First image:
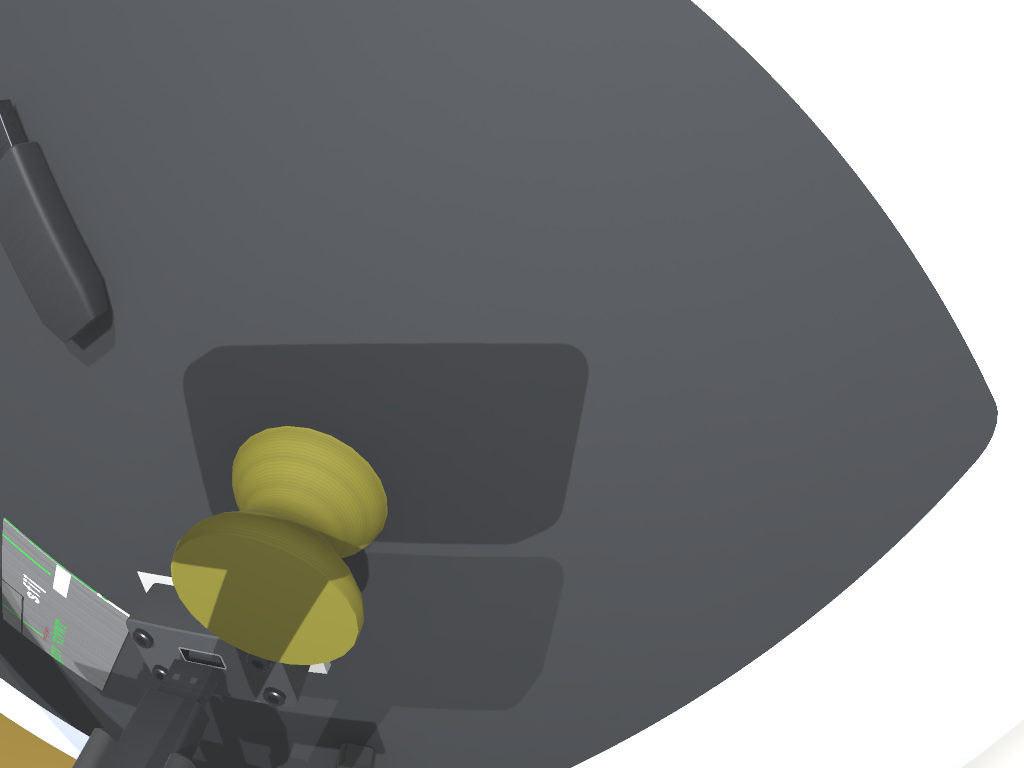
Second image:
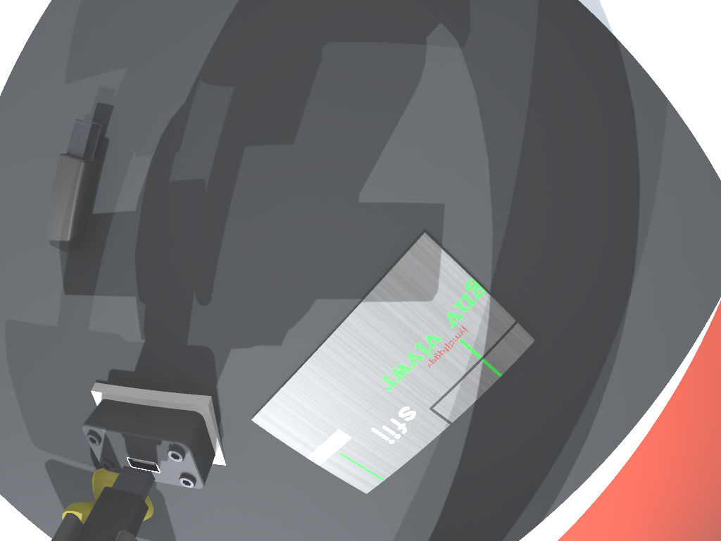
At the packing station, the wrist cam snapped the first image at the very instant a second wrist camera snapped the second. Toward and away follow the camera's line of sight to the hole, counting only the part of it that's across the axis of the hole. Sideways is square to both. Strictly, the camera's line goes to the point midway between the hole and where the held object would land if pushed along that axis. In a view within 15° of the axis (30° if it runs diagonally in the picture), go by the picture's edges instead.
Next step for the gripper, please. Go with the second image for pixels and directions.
It's lined up and straight, so push it straight in.
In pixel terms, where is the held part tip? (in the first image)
(196, 668)
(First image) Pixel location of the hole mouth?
(202, 658)
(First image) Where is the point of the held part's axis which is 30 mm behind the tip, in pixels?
(149, 762)
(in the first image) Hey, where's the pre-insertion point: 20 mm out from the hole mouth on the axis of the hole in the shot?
(171, 717)
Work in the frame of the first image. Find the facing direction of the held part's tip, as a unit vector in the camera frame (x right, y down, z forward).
[-0.03, -0.34, 0.94]
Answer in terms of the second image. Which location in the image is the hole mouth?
(143, 465)
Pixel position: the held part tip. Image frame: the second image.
(139, 472)
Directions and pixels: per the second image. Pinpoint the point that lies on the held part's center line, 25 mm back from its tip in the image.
(112, 526)
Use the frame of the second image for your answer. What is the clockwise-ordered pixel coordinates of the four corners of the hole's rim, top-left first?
(127, 457), (155, 463), (159, 472), (131, 466)
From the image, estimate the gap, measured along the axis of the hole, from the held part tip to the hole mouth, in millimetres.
3.6 mm
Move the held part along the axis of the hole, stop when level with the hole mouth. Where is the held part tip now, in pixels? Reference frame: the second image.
(143, 465)
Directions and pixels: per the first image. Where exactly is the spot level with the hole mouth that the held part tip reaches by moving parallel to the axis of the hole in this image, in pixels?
(202, 658)
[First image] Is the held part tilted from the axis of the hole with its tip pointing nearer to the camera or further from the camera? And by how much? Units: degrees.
0°
